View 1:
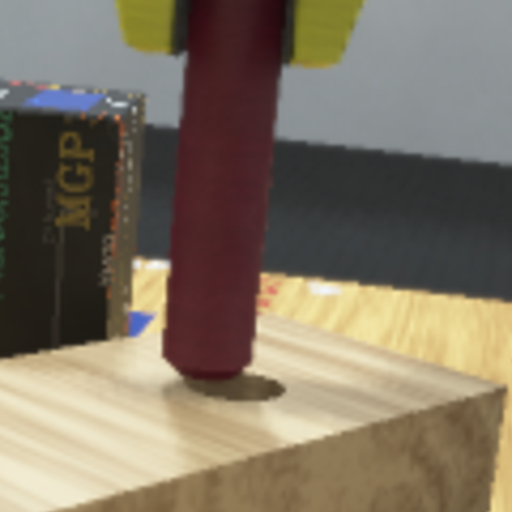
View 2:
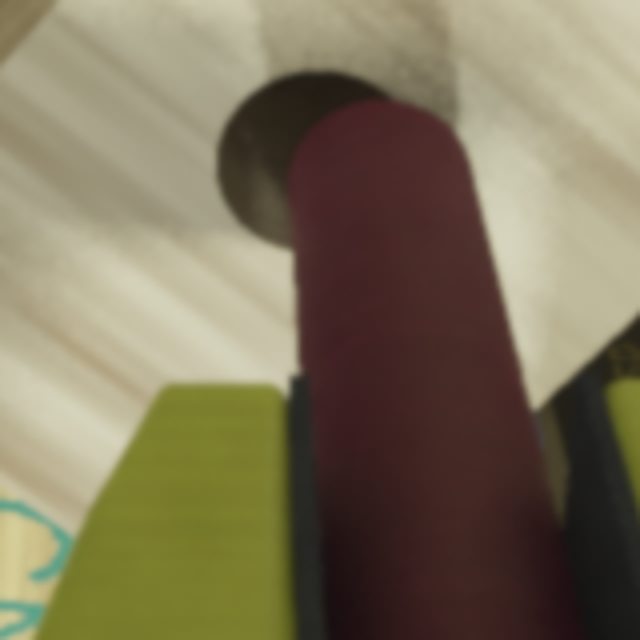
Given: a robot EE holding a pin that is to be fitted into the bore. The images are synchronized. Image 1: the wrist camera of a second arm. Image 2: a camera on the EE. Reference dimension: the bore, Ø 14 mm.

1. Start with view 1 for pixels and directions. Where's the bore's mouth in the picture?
(234, 385)
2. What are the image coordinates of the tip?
(205, 371)
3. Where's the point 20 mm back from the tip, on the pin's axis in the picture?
(218, 226)
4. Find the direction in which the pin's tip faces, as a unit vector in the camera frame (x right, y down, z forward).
[-0.09, 0.96, 0.26]
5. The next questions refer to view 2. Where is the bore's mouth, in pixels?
(317, 164)
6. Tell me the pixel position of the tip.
(379, 172)
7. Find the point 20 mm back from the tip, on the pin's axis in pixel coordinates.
(401, 318)
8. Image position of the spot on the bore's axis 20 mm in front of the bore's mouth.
(330, 308)
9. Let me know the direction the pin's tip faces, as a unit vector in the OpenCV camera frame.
[0.00, -0.47, 0.88]
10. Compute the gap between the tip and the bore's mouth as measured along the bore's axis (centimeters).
0.15 cm
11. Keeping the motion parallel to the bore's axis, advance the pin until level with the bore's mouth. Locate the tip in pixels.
(377, 163)
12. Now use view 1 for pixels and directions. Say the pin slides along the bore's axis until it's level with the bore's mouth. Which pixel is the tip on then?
(204, 382)
